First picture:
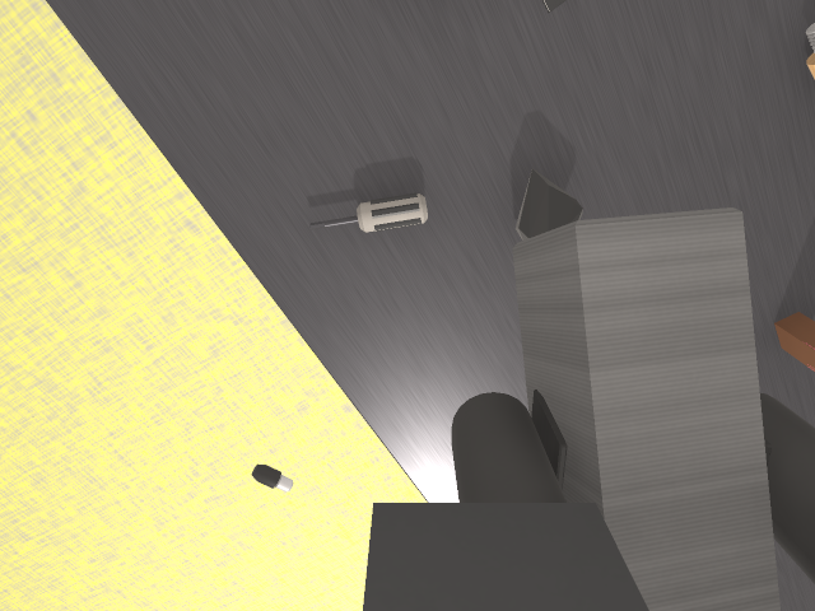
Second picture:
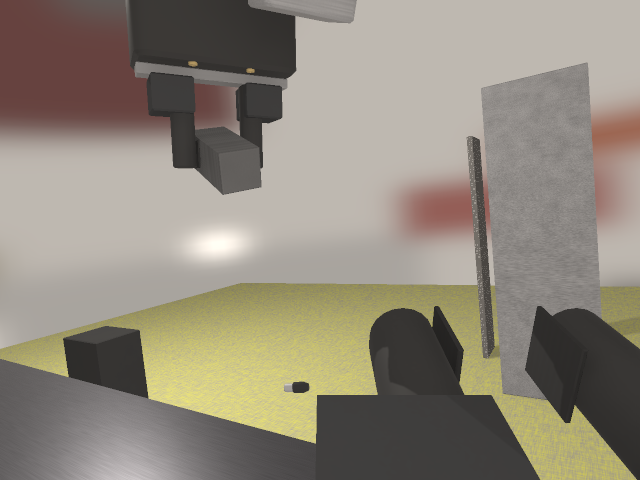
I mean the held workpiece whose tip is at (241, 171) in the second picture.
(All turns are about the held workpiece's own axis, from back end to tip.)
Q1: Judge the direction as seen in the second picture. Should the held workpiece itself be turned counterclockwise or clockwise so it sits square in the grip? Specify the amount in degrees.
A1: clockwise, 8°
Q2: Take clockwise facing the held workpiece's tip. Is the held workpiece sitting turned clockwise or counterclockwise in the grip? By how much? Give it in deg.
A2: counterclockwise, 8°
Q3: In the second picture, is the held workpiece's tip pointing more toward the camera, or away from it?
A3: toward
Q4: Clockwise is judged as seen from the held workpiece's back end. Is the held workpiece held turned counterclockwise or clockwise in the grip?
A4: clockwise
